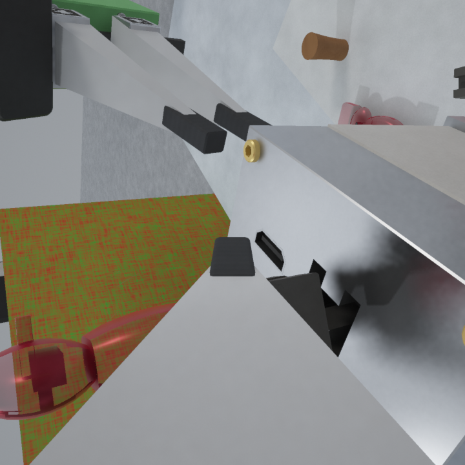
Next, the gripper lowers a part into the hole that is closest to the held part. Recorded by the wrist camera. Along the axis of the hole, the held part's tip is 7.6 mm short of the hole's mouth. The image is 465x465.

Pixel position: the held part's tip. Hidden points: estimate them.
(302, 310)

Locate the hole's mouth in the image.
(324, 308)

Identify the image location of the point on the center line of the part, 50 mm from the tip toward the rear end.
(62, 369)

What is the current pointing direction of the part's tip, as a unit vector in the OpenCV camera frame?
[0.88, -0.11, 0.47]

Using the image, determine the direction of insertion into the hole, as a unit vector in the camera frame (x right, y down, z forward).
[0.88, -0.11, 0.47]

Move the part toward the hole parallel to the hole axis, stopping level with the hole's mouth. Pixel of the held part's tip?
(329, 304)

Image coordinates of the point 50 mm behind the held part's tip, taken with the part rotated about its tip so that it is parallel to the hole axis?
(62, 369)

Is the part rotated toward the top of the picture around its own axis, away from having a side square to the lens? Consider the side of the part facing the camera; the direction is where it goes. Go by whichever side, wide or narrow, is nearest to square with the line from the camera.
No

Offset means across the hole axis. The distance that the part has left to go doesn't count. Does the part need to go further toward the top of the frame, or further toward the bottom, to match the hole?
Further toward the bottom

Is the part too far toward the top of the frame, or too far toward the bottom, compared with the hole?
Too far toward the top

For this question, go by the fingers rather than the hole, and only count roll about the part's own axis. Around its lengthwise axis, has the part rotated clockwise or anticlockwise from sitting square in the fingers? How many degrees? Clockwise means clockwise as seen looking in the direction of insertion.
Anticlockwise, 20 deg

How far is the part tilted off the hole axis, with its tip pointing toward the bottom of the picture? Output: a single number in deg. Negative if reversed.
0

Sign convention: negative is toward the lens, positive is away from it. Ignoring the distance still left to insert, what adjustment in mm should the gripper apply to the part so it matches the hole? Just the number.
2.0

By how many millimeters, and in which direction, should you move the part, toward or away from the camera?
2.0 mm away from the camera

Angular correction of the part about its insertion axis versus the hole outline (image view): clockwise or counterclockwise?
clockwise

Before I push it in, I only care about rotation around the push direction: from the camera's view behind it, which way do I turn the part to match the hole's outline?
Clockwise
